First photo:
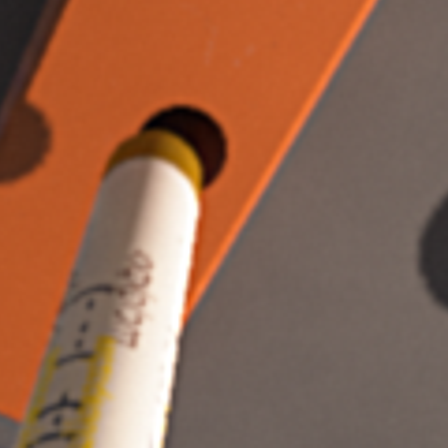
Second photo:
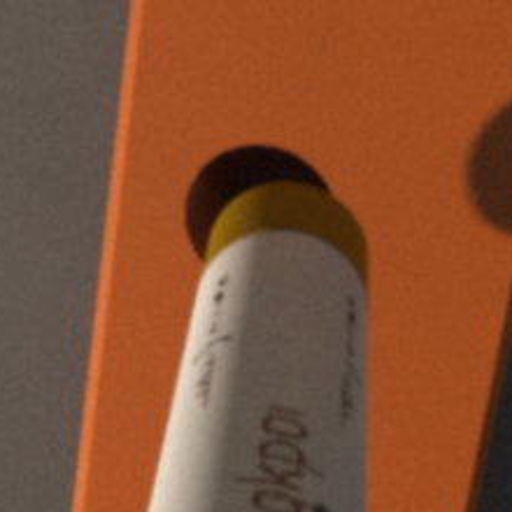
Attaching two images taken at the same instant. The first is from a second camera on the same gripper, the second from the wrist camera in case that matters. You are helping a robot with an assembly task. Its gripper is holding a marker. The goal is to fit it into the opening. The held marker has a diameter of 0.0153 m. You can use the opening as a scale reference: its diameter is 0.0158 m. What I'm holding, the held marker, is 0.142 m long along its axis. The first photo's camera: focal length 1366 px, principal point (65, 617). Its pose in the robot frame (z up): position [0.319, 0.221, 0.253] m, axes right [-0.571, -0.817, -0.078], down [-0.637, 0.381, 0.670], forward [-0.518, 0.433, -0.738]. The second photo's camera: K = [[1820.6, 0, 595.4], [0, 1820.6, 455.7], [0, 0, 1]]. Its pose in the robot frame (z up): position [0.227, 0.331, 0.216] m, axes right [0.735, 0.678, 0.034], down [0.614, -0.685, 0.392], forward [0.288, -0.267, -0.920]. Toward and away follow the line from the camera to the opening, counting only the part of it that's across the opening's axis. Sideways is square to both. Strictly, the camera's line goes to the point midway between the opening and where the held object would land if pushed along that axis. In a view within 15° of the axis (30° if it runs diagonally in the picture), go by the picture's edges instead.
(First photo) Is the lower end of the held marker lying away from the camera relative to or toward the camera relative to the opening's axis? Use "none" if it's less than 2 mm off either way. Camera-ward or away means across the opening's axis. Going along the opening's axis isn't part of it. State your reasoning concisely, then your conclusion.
The first photo: leading end at (152, 177), opening at (180, 151)
The second photo: leading end at (289, 253), opening at (261, 219)
Let g be the gap along the axis, d the offset away from the first photo's camera, and s the offset to the right in the first photo
s ≈ -4.3 mm
In the first photo it looks 4.0 mm out along the axis: 0.4 g + 0.92 d + 0.02 s = 4.0
In the second photo it looks 1.7 mm out along the axis: 0.3 g - 0.72 d + 0.63 s = 1.7
Solving: g = 12.4 mm, d = -1.0 mm
So: none
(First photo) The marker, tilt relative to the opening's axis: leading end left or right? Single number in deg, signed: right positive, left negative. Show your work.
Leading end at (152, 177)
50 mm back along its center line: (121, 307)
If it were straight, that would be at (140, 341)
The difference has a component of 20.7 px left
At about 7.63 px/mm, that's 20.7 / 7.63 = 2.7 mm
Its back end leans asin(2.7 / 50) = 3° that way, so its leading end points right
So: 3
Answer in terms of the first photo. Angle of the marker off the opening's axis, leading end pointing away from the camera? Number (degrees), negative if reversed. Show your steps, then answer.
Leading end at (152, 177)
50 mm back along its center line: (121, 307)
If it were straight, that would be at (140, 341)
The difference has a component of 31.9 px toward the camera
At about 6.75 px/mm, that's 31.9 / 6.75 = 4.7 mm
Its back end leans asin(4.7 / 50) = 5° that way, so its leading end points away from the camera
So: 5
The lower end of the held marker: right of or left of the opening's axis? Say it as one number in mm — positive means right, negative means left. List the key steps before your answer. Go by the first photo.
Leading end at (152, 177), opening at (180, 151)
Gap along the axis ≈ 12.4 mm
Pushed straight in, it lands at (154, 145)
Its miss has a component of 25.8 px left
Scale that way ≈ 6.04 px/mm
Offset = 25.8 / 6.04 = 4.3 mm
So: -4.3
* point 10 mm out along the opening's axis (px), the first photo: (179, 177)
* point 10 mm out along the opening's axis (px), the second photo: (247, 247)
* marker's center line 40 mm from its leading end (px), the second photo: (268, 441)
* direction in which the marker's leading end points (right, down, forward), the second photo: [-0.11, -0.46, 0.88]
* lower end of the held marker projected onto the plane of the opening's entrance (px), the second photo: (304, 219)
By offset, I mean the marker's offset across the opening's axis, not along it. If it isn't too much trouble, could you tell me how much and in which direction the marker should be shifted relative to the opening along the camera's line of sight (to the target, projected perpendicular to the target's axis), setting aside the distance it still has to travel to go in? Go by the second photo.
2.0 mm away from the camera
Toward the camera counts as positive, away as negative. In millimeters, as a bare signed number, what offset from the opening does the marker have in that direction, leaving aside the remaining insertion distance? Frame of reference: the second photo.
2.0
